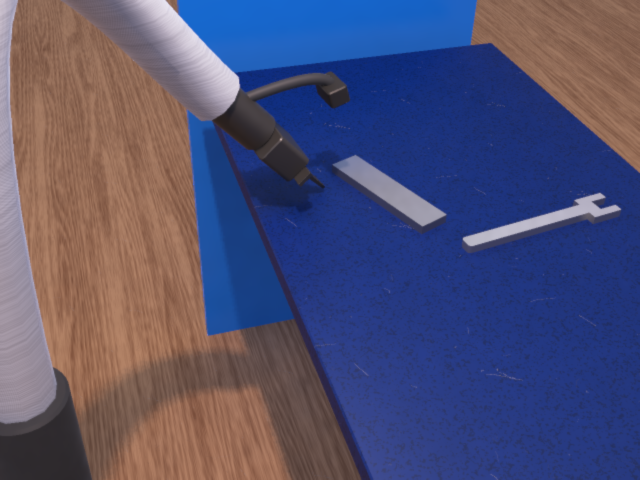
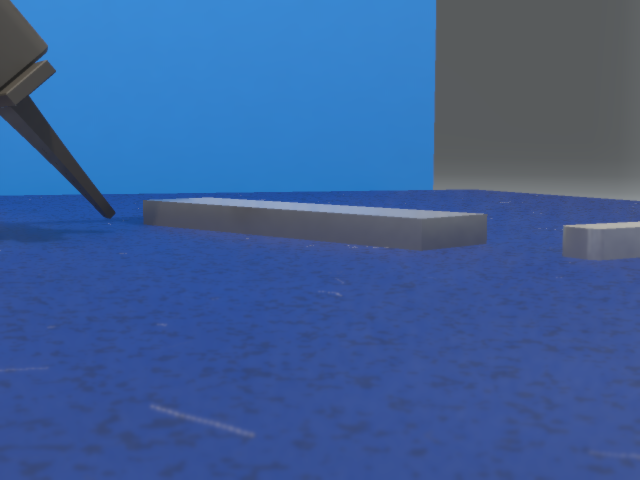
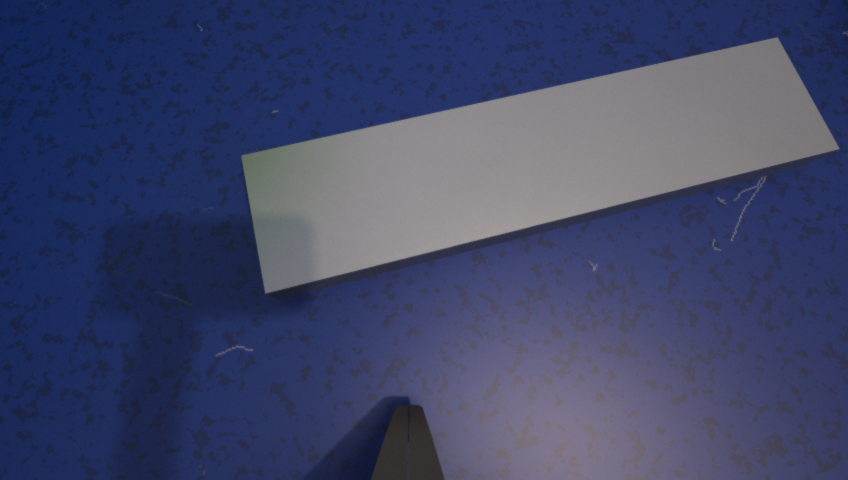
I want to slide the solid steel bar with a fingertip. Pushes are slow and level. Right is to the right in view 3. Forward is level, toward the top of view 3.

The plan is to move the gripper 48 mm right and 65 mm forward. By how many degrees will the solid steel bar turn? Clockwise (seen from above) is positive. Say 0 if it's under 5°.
0

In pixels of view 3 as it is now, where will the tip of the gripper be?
(566, 184)
